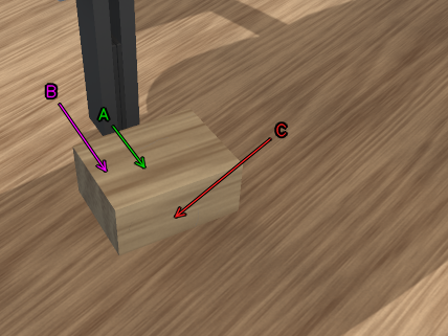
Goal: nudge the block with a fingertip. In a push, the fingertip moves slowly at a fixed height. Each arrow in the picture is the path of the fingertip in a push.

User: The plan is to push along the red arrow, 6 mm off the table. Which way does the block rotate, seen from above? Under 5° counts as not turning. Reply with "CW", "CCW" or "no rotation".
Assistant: CW

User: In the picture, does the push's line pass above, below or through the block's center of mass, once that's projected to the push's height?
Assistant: Below it

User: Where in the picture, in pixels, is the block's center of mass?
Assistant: (156, 178)

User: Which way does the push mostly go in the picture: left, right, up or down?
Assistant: left

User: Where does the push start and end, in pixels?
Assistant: From (270, 139) to (175, 216)
